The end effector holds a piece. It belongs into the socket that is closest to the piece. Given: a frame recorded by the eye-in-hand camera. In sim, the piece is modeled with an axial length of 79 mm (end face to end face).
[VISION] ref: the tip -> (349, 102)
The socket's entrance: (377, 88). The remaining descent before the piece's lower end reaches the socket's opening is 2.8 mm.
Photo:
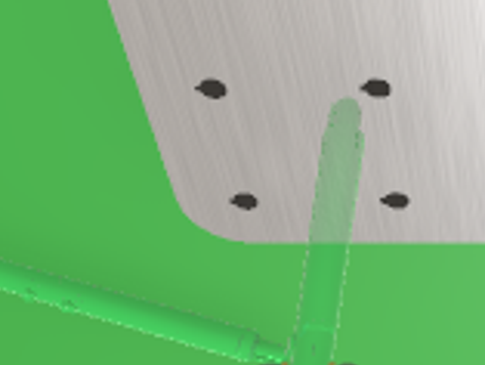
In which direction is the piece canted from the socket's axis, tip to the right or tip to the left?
Left
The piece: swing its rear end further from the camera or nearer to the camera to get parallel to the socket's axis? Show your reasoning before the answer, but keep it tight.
Tip at (349, 102)
30 mm back along its center line: (325, 266)
If it were straight, that would be at (319, 255)
The difference has a component of 10.7 px further from the camera
At about 4.54 px/mm, that's 10.7 / 4.54 = 2.4 mm
Its rear end leans asin(2.4 / 30) = 5° that way, so its tip points nearer to the camera
Answer: Nearer
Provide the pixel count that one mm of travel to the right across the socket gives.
6.6
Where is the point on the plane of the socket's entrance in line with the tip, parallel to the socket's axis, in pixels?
(351, 89)
